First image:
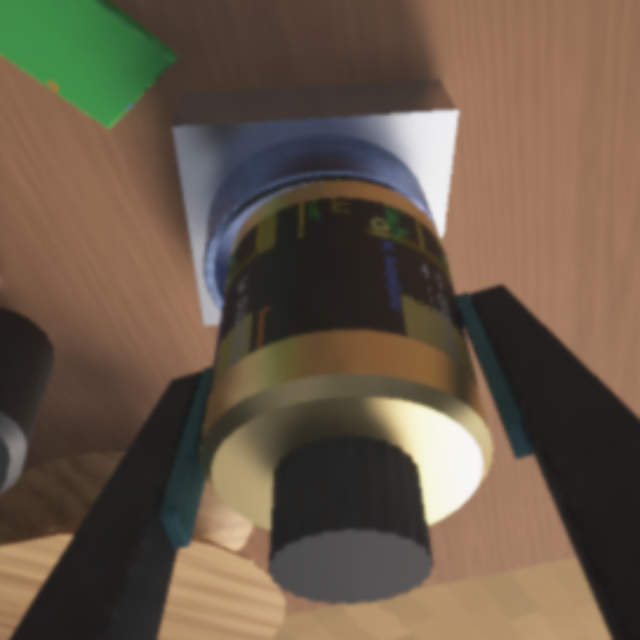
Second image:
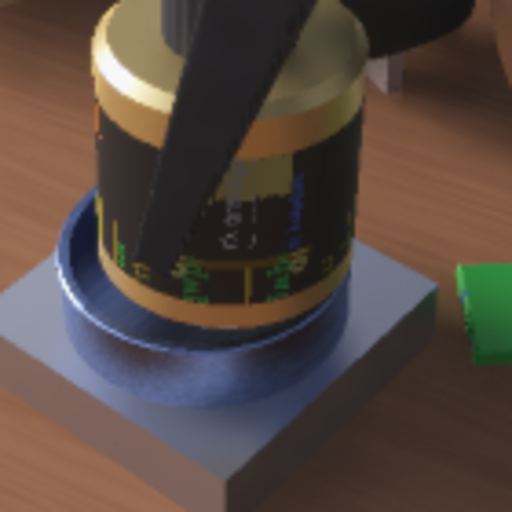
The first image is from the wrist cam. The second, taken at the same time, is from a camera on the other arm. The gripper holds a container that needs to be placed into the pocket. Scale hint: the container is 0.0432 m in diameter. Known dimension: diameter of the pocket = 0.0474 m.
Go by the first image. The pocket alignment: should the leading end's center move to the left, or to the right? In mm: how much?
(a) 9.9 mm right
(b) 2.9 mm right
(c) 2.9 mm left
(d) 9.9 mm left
c
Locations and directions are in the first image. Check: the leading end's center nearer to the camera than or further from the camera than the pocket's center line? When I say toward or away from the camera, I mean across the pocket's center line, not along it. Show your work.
The first image: leading end at (337, 258), pocket at (325, 269)
The second image: leading end at (225, 252), pocket at (203, 245)
Let g be the gap along the axis, d the offset away from the first image's camera, and s the offset to the right in the first image
s ≈ 2.9 mm
In the first image it looks -2.0 mm out along the axis: 0.7 g + 0.71 d - 0.01 s = -2.0
In the second image it looks 3.7 mm across the axis (right is positive): -0.81 d - 0.58 s = 3.7
Solving: g = 3.9 mm, d = -6.6 mm
Final answer: Nearer
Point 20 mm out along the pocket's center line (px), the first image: (335, 345)
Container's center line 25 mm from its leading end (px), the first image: (341, 362)
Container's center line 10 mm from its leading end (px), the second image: (226, 206)
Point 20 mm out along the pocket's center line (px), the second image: (200, 158)
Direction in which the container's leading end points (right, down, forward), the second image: [0.02, 0.79, 0.62]
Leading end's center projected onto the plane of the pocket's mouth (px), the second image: (225, 269)
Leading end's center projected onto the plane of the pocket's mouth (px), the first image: (334, 244)
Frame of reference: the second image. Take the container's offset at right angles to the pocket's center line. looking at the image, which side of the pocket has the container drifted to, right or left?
right
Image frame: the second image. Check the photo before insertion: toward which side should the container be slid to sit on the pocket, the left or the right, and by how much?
The left, 3.8 mm
